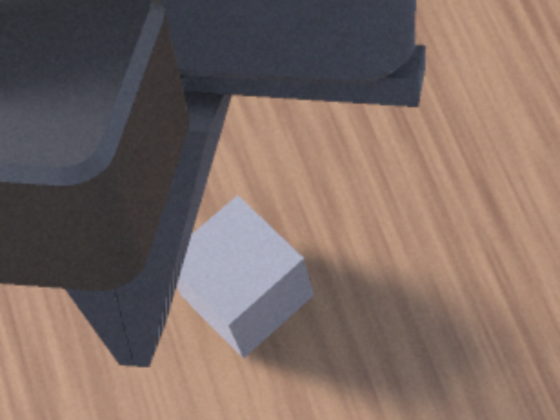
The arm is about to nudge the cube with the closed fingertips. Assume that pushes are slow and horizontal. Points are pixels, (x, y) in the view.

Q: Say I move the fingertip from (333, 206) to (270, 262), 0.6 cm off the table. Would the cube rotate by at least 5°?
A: No
